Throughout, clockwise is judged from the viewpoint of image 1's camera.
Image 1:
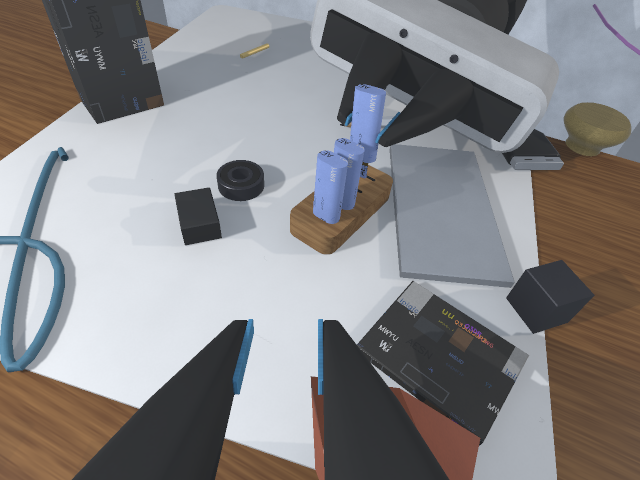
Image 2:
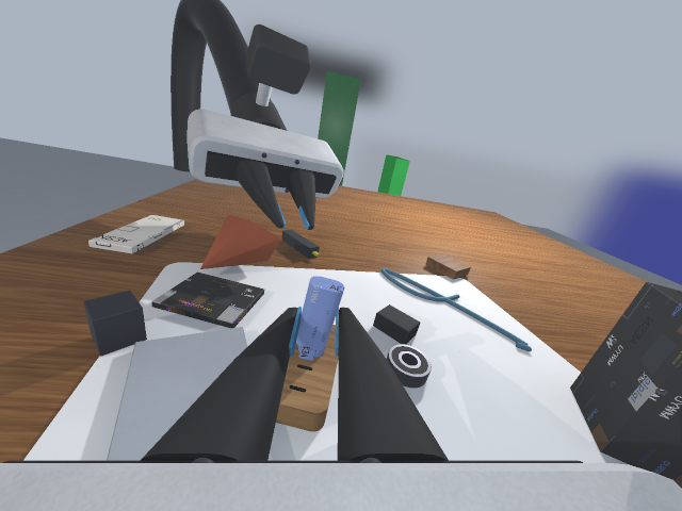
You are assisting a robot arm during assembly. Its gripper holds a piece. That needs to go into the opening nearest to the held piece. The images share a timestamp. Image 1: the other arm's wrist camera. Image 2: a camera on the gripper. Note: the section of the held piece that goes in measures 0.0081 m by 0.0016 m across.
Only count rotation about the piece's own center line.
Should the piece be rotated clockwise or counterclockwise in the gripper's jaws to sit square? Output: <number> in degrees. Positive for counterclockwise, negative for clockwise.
+4
